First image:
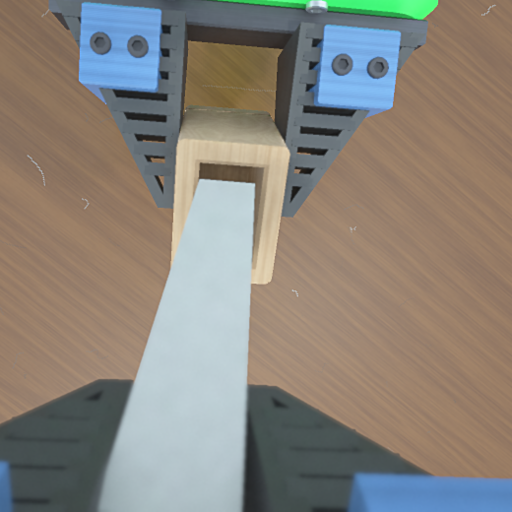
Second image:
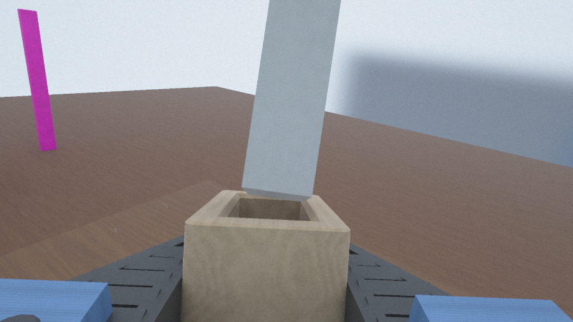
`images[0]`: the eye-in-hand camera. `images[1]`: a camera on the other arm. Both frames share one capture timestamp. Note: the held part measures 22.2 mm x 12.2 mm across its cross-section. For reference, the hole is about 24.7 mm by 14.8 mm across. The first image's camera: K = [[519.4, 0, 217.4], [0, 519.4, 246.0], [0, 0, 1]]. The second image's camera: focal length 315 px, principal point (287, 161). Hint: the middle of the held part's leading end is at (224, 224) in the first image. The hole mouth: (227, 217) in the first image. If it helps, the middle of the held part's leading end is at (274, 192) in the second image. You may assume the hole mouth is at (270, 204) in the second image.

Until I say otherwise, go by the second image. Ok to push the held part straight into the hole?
Not yet. Tilt the held part's rear end 5 degrees left and 2 degrees towards the camera, pivoting on its tip. Shift the held part 1.0 mm towards the camera. Then guide it straight in.
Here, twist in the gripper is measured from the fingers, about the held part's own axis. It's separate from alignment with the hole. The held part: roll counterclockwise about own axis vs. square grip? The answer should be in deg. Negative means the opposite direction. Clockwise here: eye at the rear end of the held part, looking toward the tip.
0
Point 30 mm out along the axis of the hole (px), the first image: (232, 279)
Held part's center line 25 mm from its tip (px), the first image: (215, 279)
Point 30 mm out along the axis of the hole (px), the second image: (278, 55)
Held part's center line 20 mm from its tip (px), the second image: (288, 96)
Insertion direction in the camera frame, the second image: [-0.06, 1.00, 0.04]
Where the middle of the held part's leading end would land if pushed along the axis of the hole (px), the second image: (273, 203)
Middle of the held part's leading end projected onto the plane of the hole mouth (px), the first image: (224, 220)
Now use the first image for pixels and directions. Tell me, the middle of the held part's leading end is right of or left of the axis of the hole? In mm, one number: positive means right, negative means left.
-0.8
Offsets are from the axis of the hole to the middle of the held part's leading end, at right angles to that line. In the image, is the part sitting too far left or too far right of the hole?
Left
